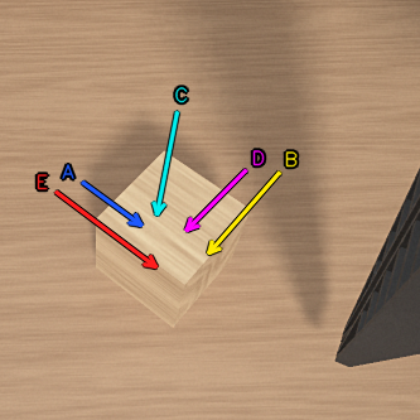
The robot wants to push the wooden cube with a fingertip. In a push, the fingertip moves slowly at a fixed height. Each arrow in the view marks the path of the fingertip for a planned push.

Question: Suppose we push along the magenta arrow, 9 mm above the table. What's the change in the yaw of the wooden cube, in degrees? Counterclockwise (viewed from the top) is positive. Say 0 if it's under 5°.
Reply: 0
